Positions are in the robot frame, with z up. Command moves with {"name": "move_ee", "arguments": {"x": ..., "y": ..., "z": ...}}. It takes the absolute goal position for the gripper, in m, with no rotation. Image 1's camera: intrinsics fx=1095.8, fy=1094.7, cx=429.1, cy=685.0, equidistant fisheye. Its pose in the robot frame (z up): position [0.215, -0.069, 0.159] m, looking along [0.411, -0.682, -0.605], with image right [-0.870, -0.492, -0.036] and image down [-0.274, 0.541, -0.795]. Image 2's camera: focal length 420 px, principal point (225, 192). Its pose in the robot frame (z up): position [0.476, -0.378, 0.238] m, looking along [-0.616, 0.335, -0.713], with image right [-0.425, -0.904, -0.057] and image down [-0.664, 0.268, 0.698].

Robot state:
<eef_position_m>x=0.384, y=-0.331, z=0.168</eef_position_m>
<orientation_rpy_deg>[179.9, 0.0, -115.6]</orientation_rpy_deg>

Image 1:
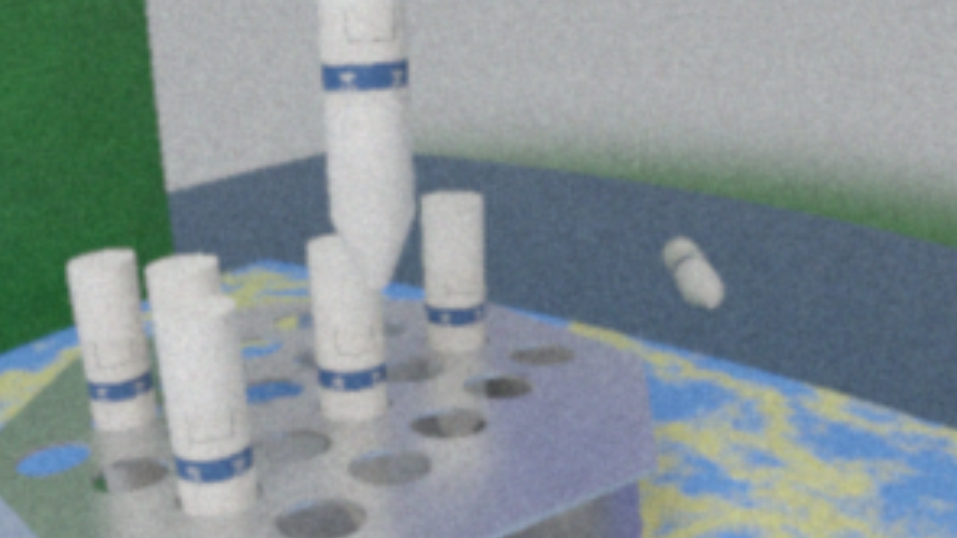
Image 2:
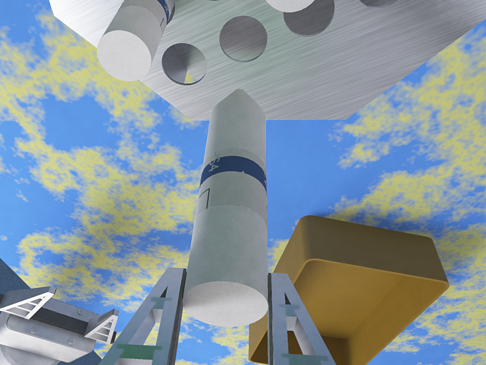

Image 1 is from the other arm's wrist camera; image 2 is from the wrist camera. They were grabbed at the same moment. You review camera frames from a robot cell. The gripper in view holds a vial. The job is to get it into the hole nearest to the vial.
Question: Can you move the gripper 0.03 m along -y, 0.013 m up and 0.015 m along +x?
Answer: {"name": "move_ee", "arguments": {"x": 0.399, "y": -0.361, "z": 0.181}}
